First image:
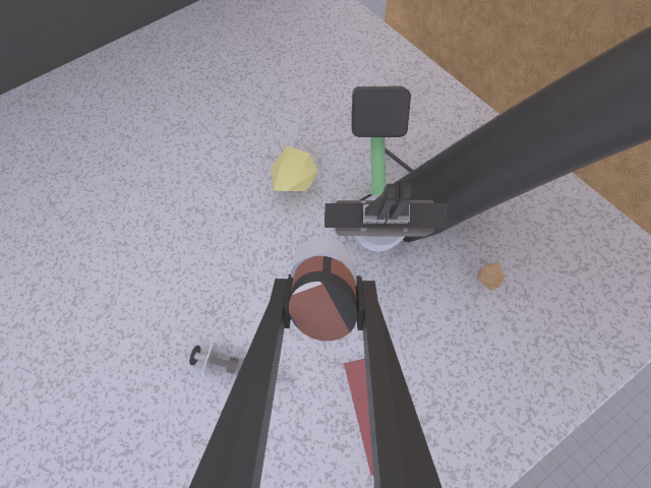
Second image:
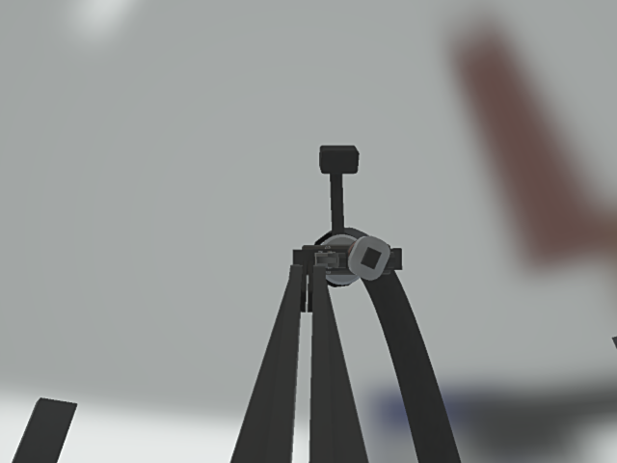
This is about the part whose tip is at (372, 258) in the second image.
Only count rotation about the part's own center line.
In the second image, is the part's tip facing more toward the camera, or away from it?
Toward
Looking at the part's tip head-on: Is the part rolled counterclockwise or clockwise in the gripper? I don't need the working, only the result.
Clockwise
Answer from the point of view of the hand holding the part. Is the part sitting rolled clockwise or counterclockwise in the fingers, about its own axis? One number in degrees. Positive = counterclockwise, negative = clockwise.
25
